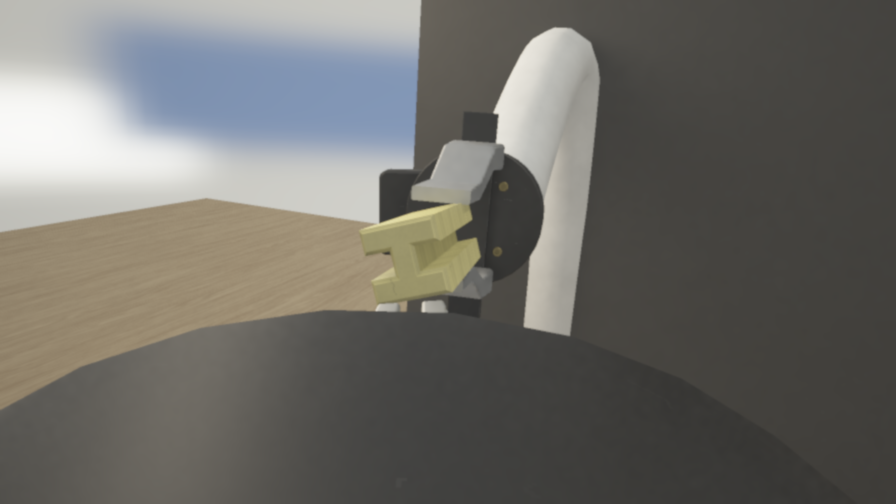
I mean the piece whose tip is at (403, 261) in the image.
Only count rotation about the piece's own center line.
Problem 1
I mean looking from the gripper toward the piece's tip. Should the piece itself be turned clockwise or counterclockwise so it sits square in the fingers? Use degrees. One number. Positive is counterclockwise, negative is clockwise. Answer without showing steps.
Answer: +18
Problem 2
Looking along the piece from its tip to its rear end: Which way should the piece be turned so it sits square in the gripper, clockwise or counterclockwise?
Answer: clockwise
